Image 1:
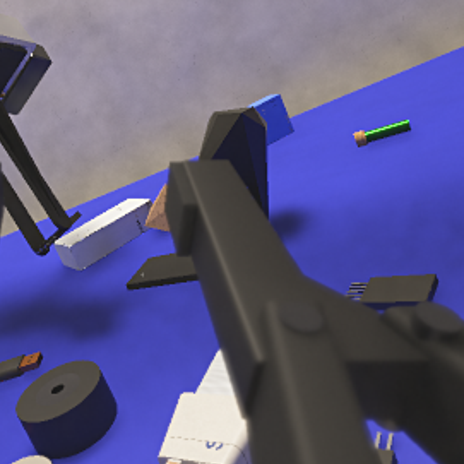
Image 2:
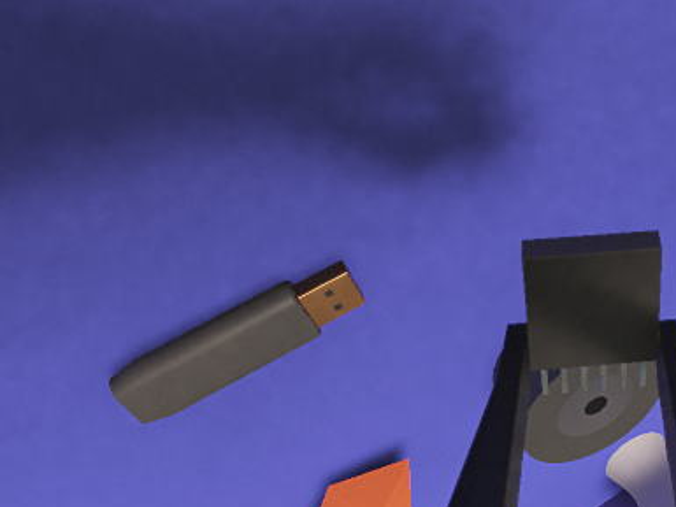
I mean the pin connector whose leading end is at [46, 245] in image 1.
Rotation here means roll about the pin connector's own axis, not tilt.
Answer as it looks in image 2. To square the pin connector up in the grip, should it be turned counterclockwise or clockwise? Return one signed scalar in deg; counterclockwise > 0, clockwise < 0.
-4
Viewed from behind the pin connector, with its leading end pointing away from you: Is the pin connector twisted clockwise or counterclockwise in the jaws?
counterclockwise
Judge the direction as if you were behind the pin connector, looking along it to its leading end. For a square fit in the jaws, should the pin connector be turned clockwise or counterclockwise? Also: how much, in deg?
4° clockwise
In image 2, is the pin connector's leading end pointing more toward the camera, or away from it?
away
